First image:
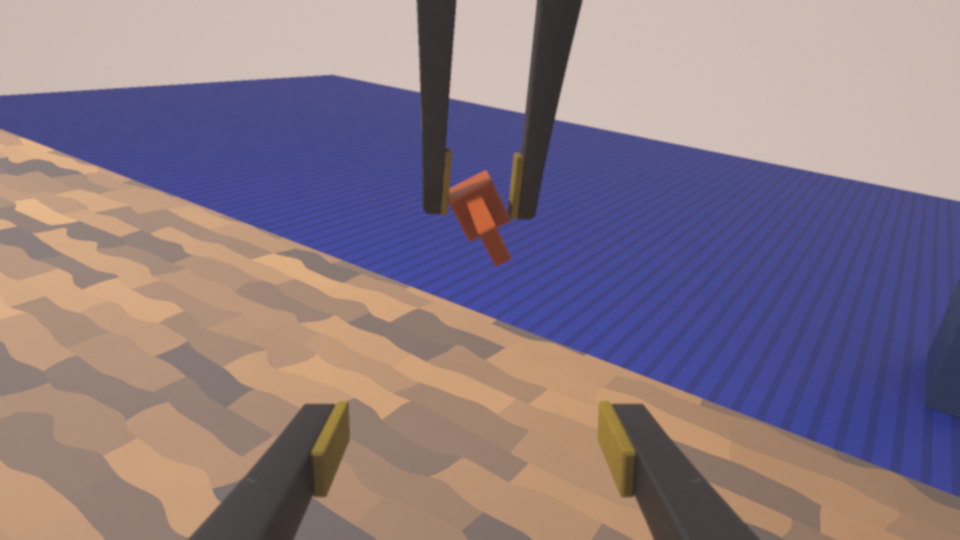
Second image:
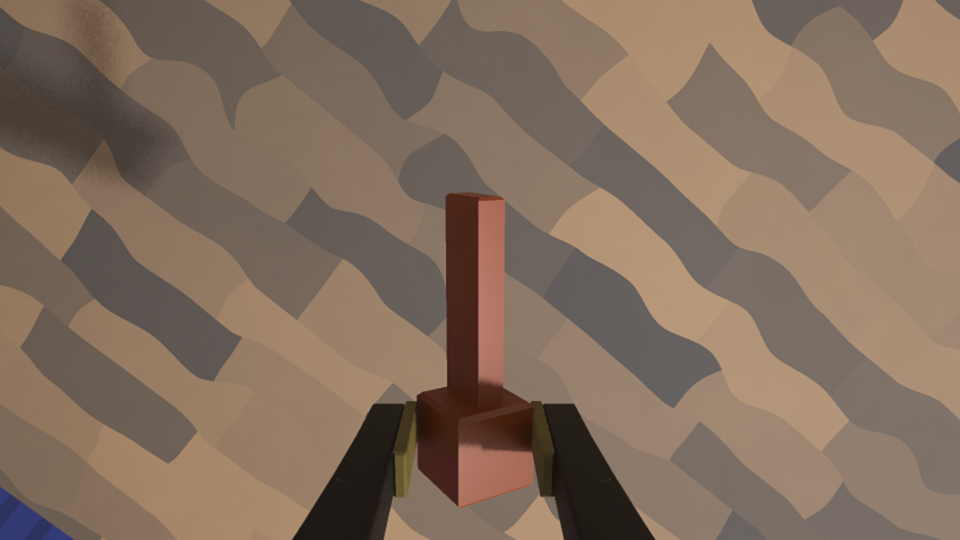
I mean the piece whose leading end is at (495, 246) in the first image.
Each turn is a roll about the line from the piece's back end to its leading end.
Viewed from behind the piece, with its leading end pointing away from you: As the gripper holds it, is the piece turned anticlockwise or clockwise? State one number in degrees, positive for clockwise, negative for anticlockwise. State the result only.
31.0
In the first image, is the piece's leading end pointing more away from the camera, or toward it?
Toward
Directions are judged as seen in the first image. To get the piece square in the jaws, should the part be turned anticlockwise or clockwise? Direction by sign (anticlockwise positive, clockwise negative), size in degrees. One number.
-31.0
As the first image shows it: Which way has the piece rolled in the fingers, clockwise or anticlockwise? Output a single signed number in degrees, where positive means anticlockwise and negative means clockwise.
31.0
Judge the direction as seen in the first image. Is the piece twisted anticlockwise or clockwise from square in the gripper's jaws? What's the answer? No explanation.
Anticlockwise
